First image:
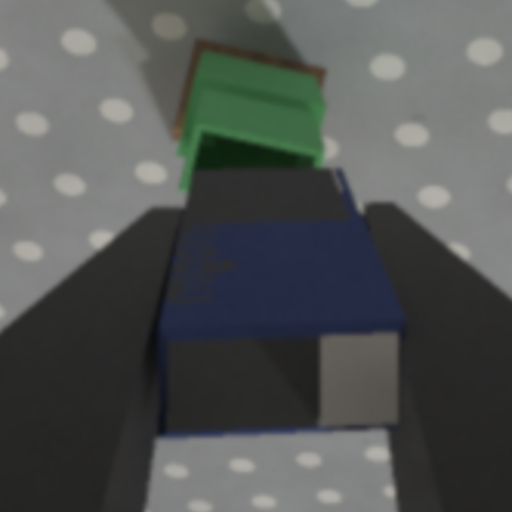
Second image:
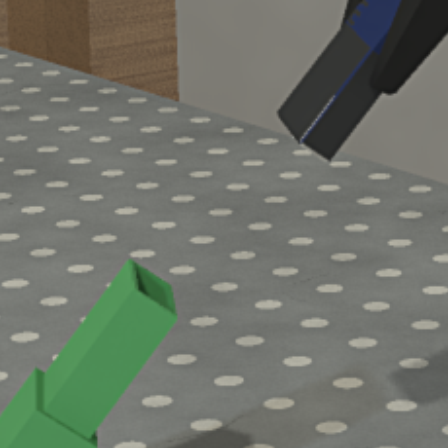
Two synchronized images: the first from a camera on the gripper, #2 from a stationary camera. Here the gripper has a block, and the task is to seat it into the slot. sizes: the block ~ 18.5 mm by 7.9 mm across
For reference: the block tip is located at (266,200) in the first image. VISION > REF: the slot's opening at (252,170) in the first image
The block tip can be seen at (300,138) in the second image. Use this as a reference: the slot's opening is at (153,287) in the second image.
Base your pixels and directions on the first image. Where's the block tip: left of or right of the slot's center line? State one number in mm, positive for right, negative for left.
+1.5
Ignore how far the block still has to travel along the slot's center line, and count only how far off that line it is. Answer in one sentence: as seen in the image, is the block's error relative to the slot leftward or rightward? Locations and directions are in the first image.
Its error is rightward.
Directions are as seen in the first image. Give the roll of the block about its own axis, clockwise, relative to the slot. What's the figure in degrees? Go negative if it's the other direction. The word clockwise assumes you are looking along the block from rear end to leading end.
-13
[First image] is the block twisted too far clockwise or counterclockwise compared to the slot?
counterclockwise
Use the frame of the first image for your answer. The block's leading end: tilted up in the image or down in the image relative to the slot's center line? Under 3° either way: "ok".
ok
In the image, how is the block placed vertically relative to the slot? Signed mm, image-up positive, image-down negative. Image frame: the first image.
+6.6 mm
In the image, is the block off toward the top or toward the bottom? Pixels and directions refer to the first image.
Top
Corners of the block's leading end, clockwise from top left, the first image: (197,175), (335,172), (335,225), (197,229)
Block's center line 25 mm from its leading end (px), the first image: (272,261)
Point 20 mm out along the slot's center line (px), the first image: (253,203)
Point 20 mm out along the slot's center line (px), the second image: (208,212)
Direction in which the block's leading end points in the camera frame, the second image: [-0.61, 0.79, 0.05]
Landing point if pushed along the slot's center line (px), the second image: (179,303)
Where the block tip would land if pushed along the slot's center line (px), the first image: (262,128)
